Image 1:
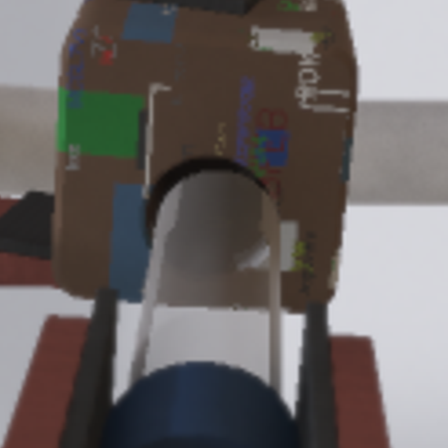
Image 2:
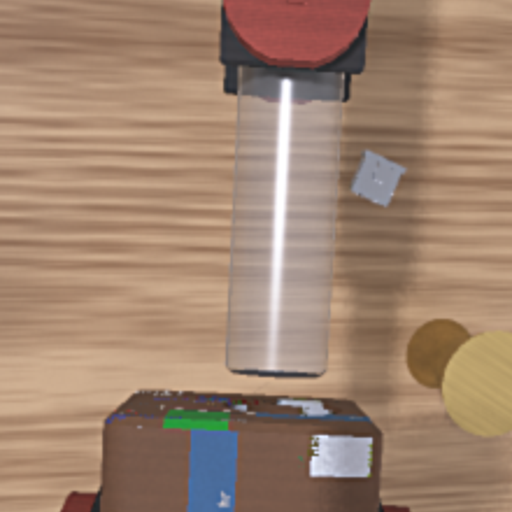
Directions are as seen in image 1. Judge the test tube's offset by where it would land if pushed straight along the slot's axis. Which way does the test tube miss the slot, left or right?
right
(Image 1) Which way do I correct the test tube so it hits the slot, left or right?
left
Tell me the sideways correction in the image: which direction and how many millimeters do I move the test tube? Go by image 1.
Left, 1.3 mm
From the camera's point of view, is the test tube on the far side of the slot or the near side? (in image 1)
The near side
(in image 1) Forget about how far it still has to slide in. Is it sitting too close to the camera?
Yes
